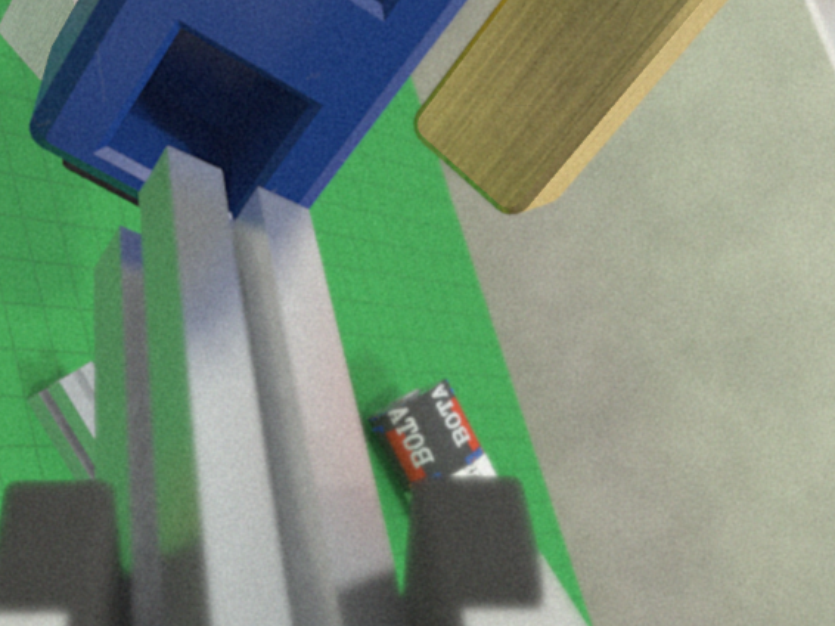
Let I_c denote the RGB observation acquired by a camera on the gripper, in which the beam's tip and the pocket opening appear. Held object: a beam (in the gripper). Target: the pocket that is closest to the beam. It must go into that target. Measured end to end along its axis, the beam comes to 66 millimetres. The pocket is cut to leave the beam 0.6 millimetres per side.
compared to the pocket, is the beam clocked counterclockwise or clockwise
counterclockwise
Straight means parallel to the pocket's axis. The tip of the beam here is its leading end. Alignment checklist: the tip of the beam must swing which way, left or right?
right
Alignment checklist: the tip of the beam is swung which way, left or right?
left
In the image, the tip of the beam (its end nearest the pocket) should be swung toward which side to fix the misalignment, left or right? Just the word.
right
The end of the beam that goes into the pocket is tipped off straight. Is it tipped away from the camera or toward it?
toward
